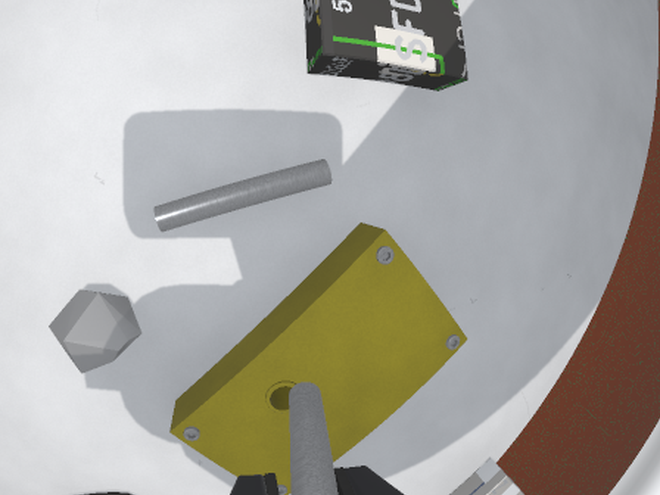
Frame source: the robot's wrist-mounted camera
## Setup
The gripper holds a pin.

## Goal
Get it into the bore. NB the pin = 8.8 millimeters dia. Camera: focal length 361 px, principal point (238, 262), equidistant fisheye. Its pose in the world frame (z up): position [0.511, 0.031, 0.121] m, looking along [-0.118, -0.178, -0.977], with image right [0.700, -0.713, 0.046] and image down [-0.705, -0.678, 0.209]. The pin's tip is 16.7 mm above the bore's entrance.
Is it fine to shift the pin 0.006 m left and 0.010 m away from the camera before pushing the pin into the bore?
No. Tilt the pin's back end 8 degrees right and 4 degrees away from the camera, pivoting on its tip. Then make that move, and guide it straight in.

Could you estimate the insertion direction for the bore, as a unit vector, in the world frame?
[0.00, 0.00, -1.00]

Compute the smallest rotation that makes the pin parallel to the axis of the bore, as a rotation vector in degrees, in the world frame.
[7, 5, 0]

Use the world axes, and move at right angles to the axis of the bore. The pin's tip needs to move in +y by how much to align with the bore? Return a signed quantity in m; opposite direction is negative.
-0.007

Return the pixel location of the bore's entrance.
(284, 398)

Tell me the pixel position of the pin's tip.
(304, 395)

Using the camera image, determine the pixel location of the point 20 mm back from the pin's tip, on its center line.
(309, 440)

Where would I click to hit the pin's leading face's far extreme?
(308, 408)

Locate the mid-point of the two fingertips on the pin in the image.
(302, 481)

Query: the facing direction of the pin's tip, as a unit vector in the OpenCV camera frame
[0.11, -0.18, 0.98]

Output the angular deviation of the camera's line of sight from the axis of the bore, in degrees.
35 degrees

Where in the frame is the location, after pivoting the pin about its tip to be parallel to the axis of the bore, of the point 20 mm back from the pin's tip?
(322, 441)

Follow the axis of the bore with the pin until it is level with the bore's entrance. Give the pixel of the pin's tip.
(293, 367)

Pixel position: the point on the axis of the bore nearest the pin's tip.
(293, 429)
